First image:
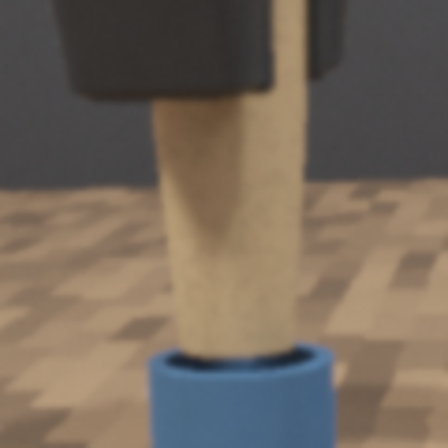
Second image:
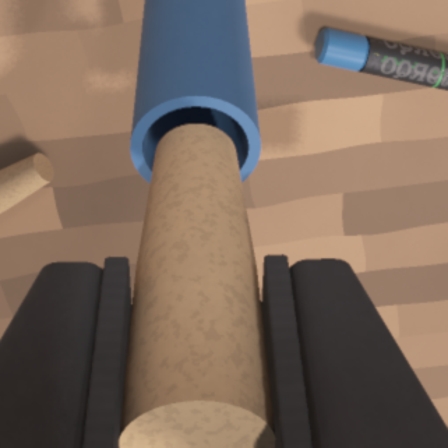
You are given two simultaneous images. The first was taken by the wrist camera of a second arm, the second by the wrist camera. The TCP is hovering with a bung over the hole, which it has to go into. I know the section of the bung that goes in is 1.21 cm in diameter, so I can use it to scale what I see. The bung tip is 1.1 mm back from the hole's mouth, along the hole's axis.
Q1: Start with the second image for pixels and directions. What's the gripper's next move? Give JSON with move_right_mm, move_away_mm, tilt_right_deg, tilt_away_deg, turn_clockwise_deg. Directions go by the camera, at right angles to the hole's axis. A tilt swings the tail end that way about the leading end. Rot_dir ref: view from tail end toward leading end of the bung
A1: {"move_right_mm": 0.0, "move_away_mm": -0.1, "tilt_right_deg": 0, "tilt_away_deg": 0, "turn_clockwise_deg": 0}
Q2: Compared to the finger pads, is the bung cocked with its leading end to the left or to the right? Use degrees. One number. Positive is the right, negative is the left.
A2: 0.0
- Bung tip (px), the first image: (238, 345)
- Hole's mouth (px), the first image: (240, 358)
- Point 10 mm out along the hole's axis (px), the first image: (235, 237)
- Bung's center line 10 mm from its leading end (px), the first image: (233, 224)
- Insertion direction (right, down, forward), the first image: [0.05, 0.95, 0.29]
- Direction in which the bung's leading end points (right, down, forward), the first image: [0.05, 0.95, 0.29]
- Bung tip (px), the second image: (195, 155)
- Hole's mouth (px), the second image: (195, 149)
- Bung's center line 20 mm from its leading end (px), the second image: (196, 289)
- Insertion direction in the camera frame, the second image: [-0.03, -0.52, 0.85]
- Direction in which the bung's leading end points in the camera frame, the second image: [-0.03, -0.52, 0.85]
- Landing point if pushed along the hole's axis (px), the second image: (195, 150)
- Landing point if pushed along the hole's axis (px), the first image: (238, 358)
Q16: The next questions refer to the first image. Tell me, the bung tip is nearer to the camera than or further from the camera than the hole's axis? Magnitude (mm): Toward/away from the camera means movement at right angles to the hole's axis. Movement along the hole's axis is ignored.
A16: 0.0 mm
